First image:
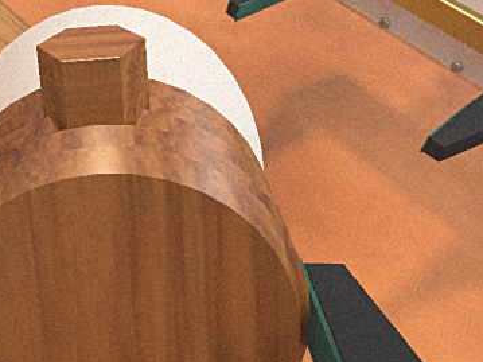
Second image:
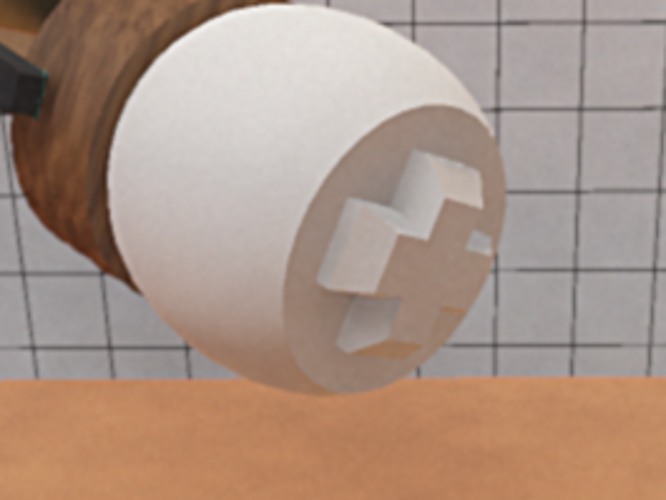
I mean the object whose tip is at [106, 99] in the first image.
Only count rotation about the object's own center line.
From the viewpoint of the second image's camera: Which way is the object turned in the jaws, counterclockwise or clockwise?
Clockwise
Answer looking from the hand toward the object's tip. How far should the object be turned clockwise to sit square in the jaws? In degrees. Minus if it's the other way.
5
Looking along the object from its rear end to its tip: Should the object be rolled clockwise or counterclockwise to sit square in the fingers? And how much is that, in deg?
5 deg clockwise
